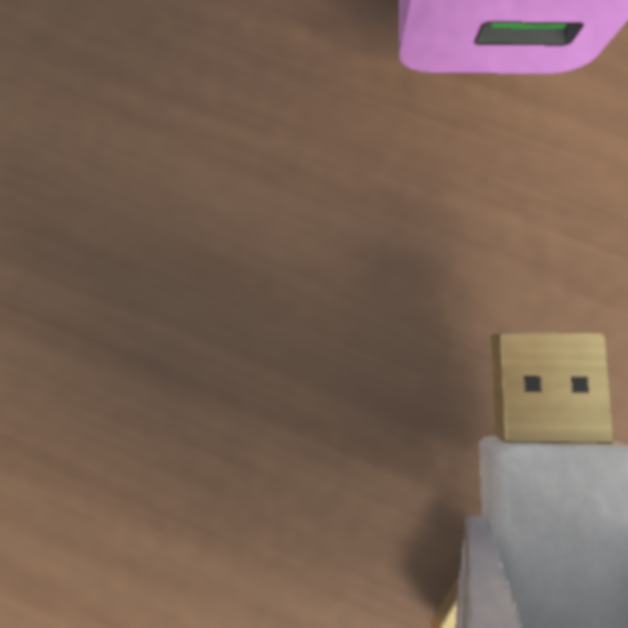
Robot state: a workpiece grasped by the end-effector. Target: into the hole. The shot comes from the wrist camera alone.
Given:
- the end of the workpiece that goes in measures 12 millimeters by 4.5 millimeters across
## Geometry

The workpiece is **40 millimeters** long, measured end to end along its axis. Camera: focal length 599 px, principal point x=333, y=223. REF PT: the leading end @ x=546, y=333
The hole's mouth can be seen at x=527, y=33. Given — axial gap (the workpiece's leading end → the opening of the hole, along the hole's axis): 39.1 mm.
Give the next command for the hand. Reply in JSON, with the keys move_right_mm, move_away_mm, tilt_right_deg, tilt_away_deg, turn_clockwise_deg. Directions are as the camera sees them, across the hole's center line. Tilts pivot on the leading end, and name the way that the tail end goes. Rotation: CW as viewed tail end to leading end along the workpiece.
{"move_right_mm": 0.1, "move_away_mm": 0.0, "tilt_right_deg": 0, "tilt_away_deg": 0, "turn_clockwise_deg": 0}
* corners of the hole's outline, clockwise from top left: x=485, y=23, x=581, y=24, x=567, y=43, x=476, y=42
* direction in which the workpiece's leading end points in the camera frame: [0.01, -0.97, 0.22]
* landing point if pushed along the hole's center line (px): x=526, y=34
